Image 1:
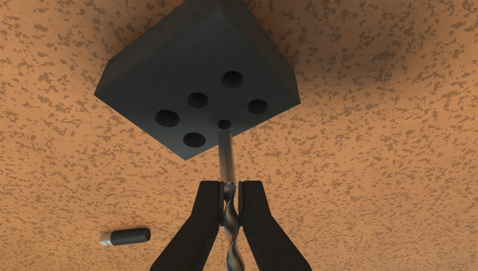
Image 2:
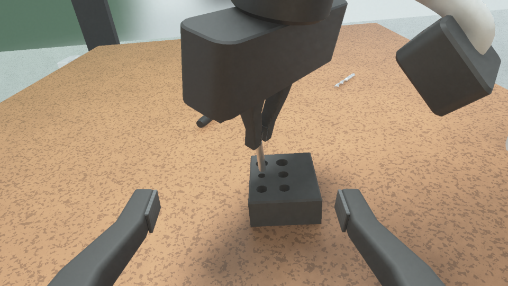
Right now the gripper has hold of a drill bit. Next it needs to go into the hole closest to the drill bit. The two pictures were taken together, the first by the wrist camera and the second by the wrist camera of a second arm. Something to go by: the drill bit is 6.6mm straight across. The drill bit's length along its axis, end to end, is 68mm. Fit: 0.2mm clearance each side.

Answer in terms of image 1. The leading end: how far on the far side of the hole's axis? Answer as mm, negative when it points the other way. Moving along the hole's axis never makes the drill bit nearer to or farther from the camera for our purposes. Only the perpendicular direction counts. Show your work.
Image 1: leading end at [224, 133], hole at [224, 124]
Image 2: leading end at [262, 169], hole at [261, 175]
Let g be the gap along the axis, d the offset away from image 1's camera, and s the offset to the right in image 1
s ≈ 0.0 mm
In image 1 it looks 4.0 mm out along the axis: 0.72 g + 0.69 d = 4.0
In image 2 it looks 1.0 mm across the axis (right is positive): -0.75 d - 0.66 s = 1.0
Solving: g = 6.8 mm, d = -1.3 mm
Answer: -1.3
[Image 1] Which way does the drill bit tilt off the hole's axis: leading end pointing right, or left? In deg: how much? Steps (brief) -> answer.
Leading end at [224, 133]
50 mm back along its center line: [232, 232]
If it were straight, that would be at [221, 232]
The difference has a component of 10.7 px right
At about 2.7 px/mm, that's 10.7 / 2.7 = 4.0 mm
Its rear end leans asin(4.0 / 50) = 5° that way, so its leading end points left
Answer: Left, 5°
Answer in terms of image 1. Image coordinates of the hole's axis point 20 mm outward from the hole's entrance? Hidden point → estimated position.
[223, 156]
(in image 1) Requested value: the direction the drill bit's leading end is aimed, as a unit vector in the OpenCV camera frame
[-0.09, -0.74, 0.67]
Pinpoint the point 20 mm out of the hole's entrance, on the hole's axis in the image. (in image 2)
[260, 157]
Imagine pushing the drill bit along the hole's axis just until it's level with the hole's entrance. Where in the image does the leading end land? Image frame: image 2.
[262, 176]
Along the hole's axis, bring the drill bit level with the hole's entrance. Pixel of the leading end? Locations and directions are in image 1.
[224, 122]
